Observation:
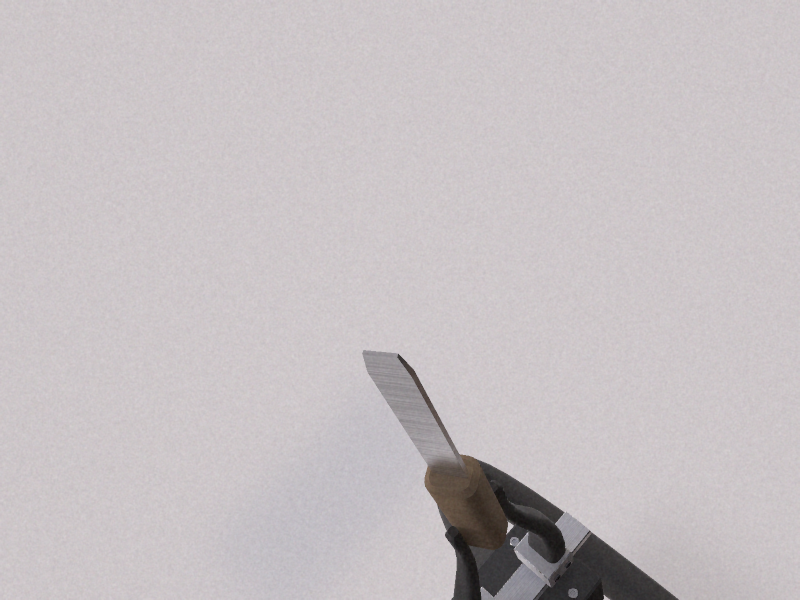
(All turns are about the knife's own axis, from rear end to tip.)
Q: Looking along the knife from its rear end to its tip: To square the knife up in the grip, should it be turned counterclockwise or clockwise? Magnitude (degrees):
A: Counterclockwise, 30°
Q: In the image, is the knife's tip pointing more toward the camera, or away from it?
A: Toward
